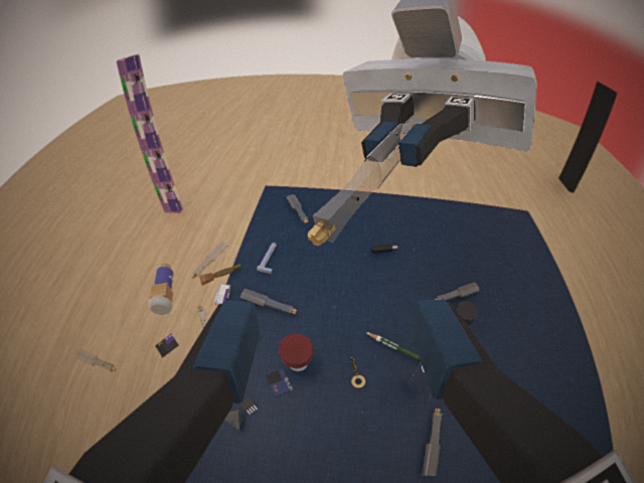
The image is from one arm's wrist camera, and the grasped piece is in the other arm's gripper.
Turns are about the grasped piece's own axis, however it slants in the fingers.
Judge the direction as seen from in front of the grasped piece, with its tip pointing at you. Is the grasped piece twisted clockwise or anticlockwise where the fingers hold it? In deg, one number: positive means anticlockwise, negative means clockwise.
-5
